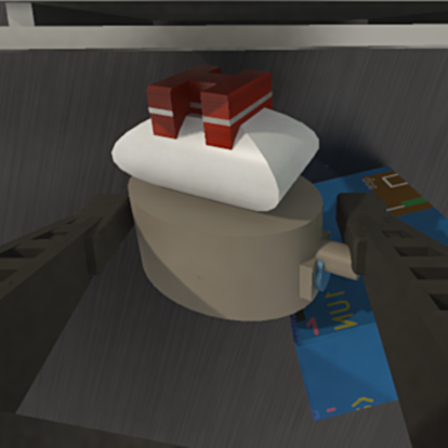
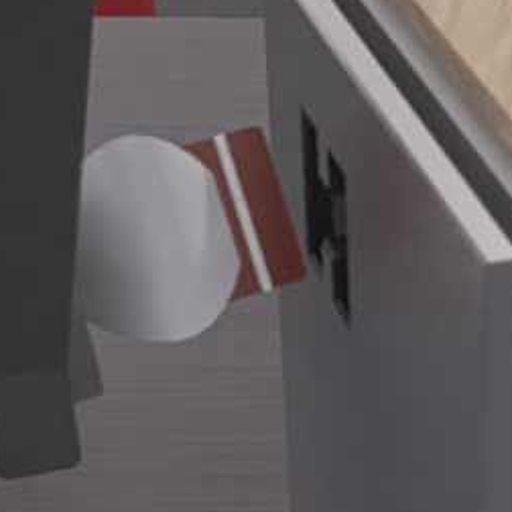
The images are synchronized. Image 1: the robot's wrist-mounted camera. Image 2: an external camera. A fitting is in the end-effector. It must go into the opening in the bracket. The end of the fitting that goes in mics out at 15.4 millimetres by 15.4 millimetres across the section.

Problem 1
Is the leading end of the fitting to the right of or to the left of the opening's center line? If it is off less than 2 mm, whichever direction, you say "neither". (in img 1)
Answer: neither

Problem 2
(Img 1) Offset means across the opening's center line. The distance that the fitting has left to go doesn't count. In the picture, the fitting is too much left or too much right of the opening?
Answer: Too much right
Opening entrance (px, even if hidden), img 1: [204, 45]
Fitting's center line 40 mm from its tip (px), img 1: [227, 260]

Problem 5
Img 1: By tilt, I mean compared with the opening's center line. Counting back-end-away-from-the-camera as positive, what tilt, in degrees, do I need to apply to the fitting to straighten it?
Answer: -9 degrees

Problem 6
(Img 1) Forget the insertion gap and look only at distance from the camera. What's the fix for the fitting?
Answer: Move it away from the camera.

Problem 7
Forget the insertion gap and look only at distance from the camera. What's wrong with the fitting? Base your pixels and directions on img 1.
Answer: Too close to the camera.

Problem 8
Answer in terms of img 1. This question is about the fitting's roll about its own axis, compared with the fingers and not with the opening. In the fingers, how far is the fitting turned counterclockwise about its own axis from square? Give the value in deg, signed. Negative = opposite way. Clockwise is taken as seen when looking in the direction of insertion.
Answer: 25

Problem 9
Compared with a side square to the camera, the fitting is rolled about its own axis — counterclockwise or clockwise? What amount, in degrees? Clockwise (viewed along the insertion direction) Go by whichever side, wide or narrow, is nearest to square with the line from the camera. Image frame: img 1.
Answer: Counterclockwise, 34°
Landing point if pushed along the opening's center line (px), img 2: [327, 198]
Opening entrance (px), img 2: [325, 217]
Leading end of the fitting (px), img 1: [211, 77]
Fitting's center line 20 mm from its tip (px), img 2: [79, 262]
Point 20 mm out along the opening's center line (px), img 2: [128, 244]

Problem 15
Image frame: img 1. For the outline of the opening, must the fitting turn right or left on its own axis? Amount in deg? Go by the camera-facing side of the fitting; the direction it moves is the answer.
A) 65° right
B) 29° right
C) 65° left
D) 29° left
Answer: B
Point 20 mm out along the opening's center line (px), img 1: [209, 154]
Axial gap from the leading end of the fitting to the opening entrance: 5 mm
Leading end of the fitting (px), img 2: [275, 204]
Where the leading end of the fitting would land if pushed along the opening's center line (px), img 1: [210, 45]
